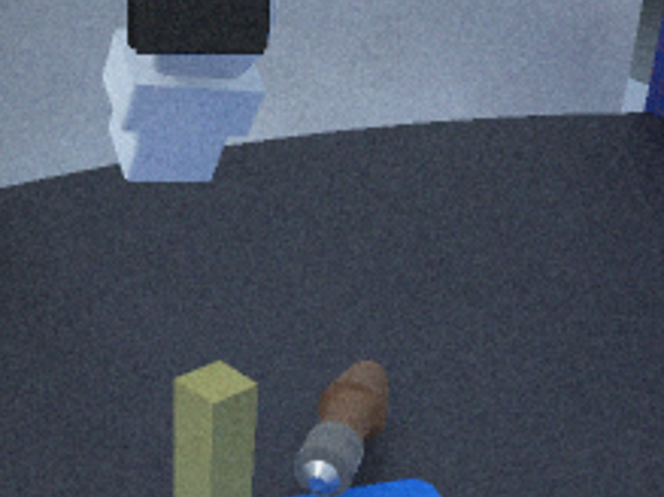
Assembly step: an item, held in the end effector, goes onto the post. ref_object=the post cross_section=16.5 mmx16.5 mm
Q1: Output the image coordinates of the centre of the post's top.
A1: [216, 381]
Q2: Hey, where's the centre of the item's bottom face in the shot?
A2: [158, 153]
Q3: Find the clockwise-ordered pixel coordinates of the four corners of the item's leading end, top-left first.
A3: [107, 124], [189, 127], [212, 183], [125, 182]
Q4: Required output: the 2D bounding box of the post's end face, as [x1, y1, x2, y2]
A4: [175, 360, 258, 403]
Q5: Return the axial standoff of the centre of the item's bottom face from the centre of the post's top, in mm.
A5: 71.2
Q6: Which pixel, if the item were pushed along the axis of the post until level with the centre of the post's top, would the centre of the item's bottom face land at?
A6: [160, 405]
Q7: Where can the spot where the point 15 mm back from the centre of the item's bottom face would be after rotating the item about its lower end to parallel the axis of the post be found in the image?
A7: [158, 92]
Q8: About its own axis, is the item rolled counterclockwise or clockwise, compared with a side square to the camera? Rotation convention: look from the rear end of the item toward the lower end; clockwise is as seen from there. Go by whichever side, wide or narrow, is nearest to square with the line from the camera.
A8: counterclockwise
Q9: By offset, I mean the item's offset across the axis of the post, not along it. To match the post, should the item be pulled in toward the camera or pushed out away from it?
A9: Pushed out
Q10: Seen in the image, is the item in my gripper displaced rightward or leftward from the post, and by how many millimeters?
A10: Leftward, 15.1 mm
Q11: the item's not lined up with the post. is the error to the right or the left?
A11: to the left
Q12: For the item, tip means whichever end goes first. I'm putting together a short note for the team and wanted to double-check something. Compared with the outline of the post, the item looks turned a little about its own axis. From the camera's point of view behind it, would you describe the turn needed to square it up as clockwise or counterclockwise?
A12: Counterclockwise
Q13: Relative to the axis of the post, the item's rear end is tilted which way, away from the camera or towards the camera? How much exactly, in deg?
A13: 21° towards
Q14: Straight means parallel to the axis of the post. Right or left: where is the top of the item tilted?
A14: right
